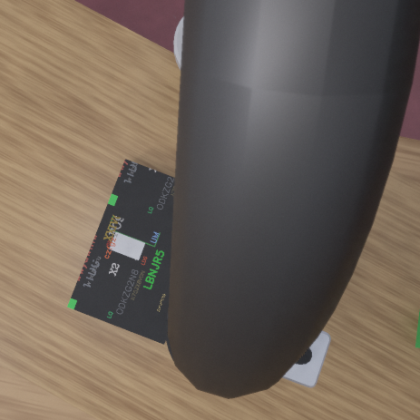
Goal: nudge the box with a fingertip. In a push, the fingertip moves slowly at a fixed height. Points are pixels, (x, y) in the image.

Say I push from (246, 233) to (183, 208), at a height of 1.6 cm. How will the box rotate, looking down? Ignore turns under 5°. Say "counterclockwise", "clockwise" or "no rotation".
counterclockwise
